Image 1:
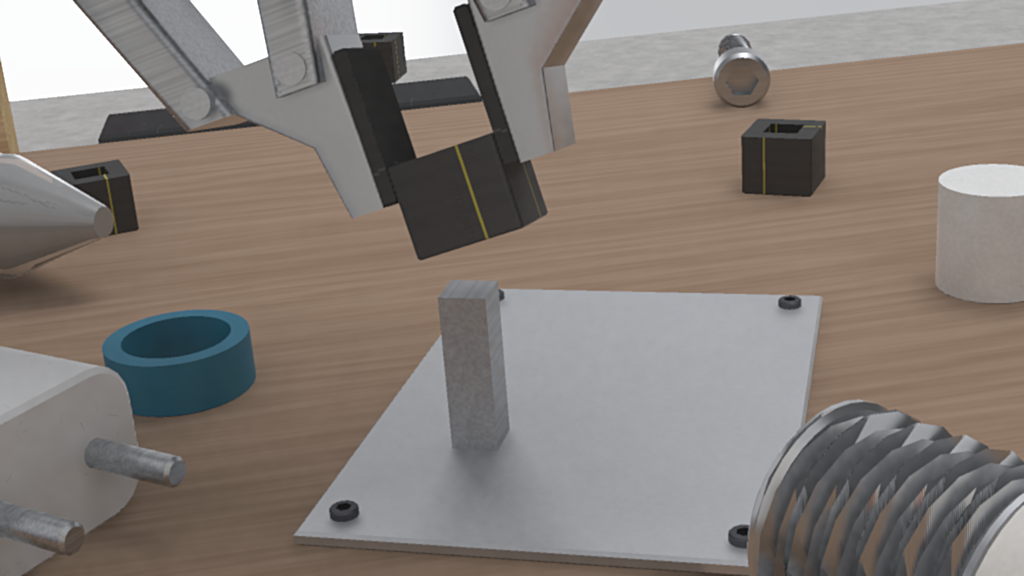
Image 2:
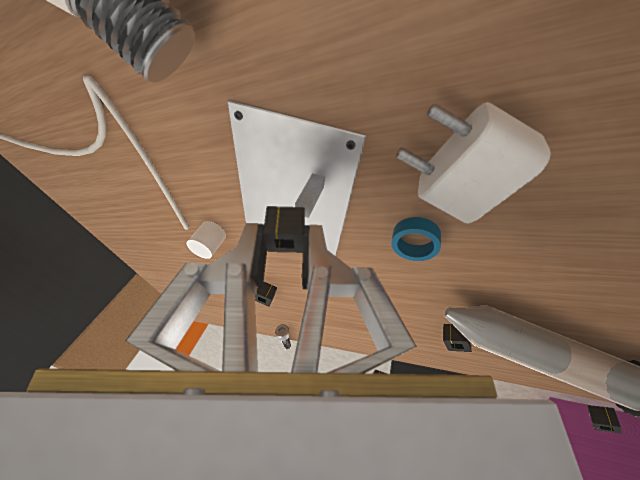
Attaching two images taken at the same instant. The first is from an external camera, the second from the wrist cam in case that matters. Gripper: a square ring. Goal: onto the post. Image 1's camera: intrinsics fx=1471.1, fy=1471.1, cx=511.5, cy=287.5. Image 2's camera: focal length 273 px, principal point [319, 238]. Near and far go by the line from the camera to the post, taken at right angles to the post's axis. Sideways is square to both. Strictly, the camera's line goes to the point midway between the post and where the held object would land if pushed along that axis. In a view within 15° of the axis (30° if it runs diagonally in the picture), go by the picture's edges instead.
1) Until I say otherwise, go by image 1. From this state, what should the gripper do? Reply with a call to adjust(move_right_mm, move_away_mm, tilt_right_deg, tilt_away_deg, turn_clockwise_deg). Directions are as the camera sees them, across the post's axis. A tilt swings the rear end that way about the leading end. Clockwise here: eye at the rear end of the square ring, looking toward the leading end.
adjust(-3.1, 3.6, 14, -16, 2)
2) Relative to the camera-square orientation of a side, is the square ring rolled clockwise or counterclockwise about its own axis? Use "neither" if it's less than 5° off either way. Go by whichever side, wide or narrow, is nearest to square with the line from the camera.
Clockwise
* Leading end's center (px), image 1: [485, 237]
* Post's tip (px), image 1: [468, 289]
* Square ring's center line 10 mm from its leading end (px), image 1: [462, 169]
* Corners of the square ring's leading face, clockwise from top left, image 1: [417, 262], [450, 245], [549, 213], [523, 228]
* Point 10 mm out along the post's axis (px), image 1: [462, 224]
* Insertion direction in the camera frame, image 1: [0.07, 0.93, 0.35]
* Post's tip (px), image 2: [302, 210]
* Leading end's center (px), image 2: [286, 216]
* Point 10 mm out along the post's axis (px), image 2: [294, 225]
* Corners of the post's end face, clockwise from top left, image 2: [295, 202], [309, 207], [308, 218], [294, 213]
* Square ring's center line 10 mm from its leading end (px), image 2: [285, 236]
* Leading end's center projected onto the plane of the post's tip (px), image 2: [294, 204]
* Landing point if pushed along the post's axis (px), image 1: [489, 296]
